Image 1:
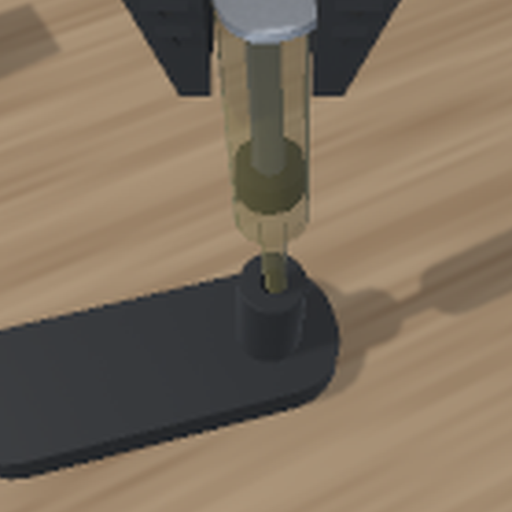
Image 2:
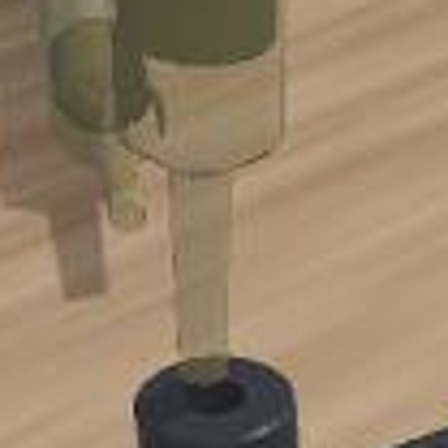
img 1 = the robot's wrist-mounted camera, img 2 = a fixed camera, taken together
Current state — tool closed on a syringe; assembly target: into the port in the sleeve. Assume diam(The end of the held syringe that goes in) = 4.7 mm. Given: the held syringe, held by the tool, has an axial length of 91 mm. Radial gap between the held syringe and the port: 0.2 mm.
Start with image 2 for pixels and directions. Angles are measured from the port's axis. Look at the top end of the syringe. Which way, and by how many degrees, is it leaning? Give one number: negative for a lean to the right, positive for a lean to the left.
-4.6°
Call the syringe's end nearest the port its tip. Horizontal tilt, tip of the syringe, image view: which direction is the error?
Left
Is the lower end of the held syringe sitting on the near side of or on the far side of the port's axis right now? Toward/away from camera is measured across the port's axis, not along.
far side
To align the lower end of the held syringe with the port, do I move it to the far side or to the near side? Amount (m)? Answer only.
0.001 m to the near side
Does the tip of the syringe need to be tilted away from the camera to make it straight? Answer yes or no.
no
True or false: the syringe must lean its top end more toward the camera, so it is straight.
False
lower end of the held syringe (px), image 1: x=275, y=284
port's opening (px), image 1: x=273, y=281
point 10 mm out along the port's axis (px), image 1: x=275, y=254
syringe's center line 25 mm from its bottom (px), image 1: x=271, y=203
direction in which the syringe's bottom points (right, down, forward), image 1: [0.04, 0.61, 0.79]
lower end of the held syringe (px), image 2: x=202, y=371
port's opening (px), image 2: x=214, y=396
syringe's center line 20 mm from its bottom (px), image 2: x=199, y=147
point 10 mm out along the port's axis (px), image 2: x=202, y=286
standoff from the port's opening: 0.002 m
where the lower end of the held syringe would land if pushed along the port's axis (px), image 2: x=204, y=388
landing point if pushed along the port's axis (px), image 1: x=275, y=288
